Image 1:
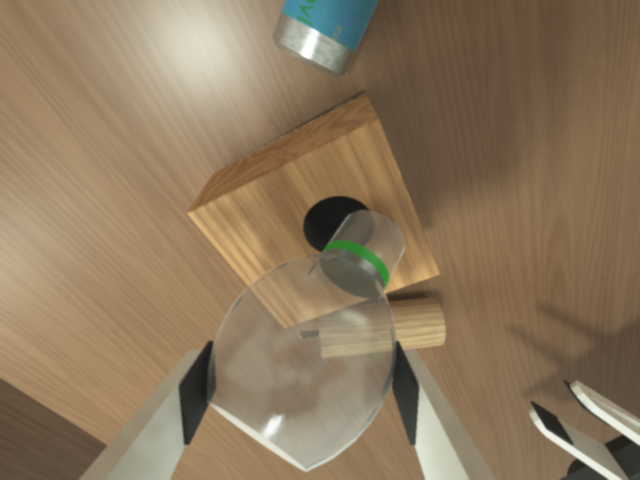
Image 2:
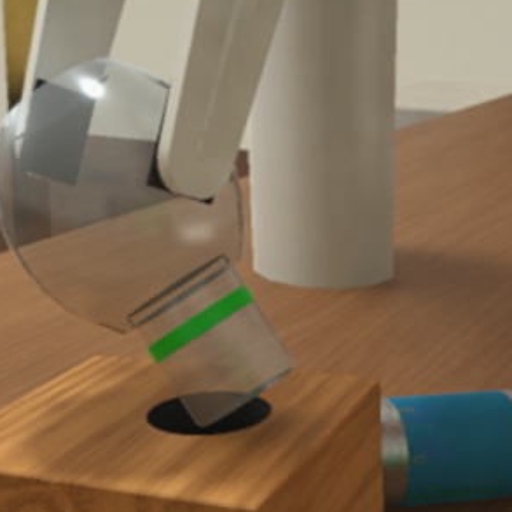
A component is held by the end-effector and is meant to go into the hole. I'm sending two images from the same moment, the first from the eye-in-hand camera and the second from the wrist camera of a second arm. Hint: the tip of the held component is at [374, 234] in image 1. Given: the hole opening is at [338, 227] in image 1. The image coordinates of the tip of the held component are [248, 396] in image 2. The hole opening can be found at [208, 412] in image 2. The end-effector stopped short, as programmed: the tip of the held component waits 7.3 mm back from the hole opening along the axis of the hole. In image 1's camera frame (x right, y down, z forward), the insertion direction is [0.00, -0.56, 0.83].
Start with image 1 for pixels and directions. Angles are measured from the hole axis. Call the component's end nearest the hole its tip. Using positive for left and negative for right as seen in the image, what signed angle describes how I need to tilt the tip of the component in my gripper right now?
31°
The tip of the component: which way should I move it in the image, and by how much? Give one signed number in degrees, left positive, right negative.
31°
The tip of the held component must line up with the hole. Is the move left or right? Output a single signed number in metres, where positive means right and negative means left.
-0.015
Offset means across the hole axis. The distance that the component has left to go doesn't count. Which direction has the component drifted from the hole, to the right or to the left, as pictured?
It has drifted to the right.
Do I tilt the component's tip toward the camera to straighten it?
No.
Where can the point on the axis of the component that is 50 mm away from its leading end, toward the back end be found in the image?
[315, 334]
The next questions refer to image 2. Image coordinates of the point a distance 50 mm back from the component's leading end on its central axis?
[132, 220]
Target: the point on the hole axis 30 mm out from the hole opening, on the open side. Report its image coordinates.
[199, 295]
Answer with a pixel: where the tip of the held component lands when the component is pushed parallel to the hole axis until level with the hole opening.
[250, 425]
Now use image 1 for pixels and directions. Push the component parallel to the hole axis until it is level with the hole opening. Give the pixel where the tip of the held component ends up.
[372, 225]
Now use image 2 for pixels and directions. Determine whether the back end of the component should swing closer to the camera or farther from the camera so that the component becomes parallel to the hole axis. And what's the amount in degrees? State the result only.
Closer, 16°
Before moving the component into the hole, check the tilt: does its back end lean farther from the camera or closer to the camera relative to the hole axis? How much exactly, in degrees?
Farther, 16°
